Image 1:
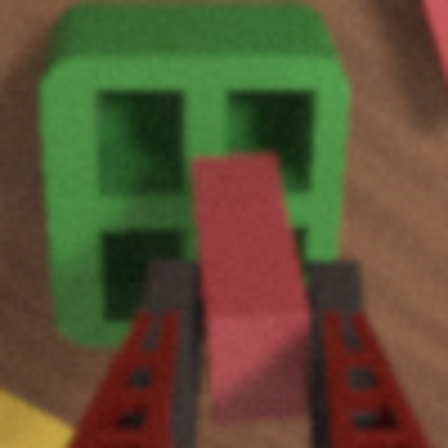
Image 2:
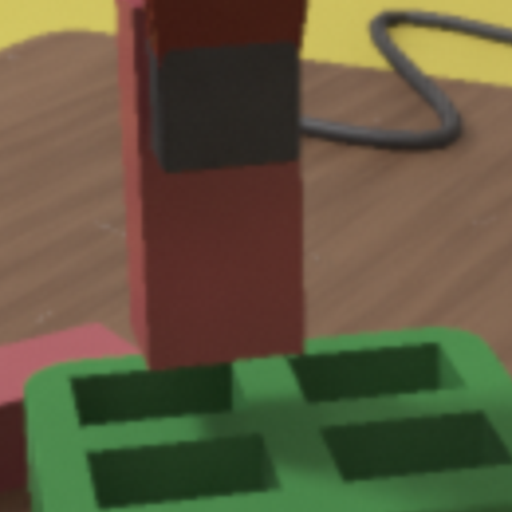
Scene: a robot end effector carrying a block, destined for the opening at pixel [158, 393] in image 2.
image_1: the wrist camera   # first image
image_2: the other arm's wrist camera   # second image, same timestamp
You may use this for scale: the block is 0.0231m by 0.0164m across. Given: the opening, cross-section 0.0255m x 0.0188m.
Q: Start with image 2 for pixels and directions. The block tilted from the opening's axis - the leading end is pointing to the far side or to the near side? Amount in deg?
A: 0°
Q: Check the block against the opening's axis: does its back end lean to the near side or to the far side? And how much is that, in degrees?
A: 0°
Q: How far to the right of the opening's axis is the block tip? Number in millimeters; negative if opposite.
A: +9.1
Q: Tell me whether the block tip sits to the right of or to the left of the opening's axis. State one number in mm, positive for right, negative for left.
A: +9.1
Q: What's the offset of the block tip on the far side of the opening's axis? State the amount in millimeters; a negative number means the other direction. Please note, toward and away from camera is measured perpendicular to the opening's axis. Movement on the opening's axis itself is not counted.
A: -7.0
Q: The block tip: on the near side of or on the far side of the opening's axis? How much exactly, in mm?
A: 7.0 mm to the near side
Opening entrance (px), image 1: (269, 143)
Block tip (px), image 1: (234, 203)
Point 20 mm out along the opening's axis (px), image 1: (280, 191)
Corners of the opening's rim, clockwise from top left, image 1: (226, 89), (317, 88), (310, 193), (224, 195)
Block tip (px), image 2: (217, 341)
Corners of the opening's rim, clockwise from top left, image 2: (68, 376), (231, 361), (250, 409), (79, 426)
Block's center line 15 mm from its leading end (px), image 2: (214, 247)
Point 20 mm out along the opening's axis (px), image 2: (153, 271)
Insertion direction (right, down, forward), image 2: [-0.03, 0.94, 0.35]
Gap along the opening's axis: 11.1 mm
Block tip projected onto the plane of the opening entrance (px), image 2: (219, 409)
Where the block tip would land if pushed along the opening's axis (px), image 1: (231, 176)
